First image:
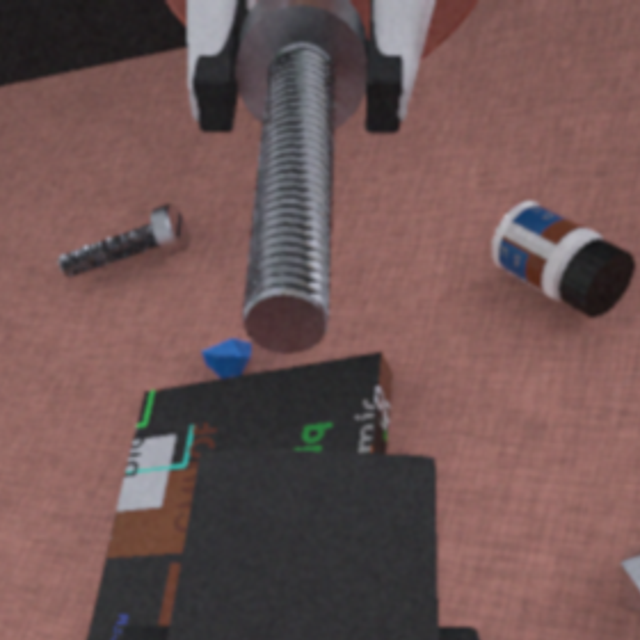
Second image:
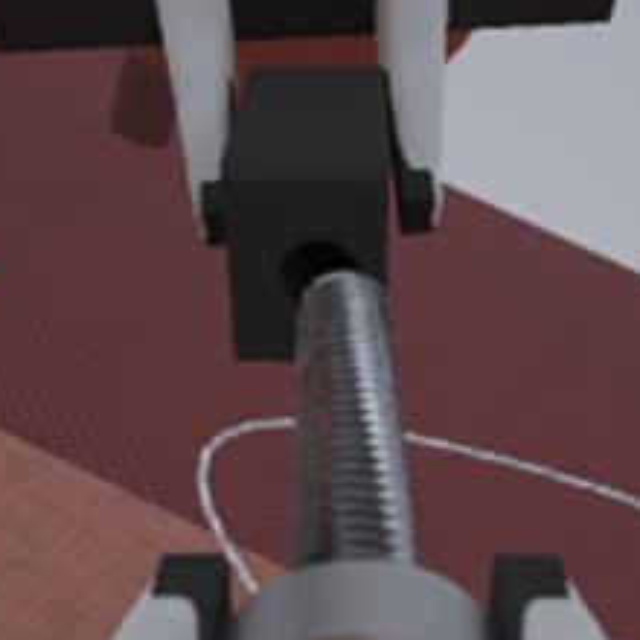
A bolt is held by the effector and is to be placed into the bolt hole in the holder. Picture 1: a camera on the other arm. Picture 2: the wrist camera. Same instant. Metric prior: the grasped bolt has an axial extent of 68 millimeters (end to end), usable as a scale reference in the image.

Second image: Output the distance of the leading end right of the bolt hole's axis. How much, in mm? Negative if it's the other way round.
3.6
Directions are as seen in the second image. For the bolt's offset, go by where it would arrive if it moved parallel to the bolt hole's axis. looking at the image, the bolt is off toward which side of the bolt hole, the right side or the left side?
the right side
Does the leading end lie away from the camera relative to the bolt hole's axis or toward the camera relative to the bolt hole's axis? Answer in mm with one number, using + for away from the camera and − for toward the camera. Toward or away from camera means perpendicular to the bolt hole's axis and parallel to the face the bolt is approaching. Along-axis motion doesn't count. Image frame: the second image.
-9.5
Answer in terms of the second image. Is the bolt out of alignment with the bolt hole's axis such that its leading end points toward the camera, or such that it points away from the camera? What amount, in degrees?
1° away
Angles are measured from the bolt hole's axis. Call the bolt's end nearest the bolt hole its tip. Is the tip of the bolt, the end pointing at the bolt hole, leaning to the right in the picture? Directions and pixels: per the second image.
No
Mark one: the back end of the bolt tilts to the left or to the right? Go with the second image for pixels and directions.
right
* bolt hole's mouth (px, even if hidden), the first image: [304, 529]
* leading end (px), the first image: [285, 325]
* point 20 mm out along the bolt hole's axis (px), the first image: [314, 407]
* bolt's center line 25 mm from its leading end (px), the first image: [293, 205]
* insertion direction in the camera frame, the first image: [-0.08, 0.84, -0.53]
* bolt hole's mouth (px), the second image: [320, 278]
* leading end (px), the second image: [344, 311]
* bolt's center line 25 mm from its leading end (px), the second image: [348, 422]
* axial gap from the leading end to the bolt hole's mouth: 26.3 mm
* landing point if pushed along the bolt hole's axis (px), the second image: [347, 223]
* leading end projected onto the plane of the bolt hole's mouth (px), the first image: [266, 484]
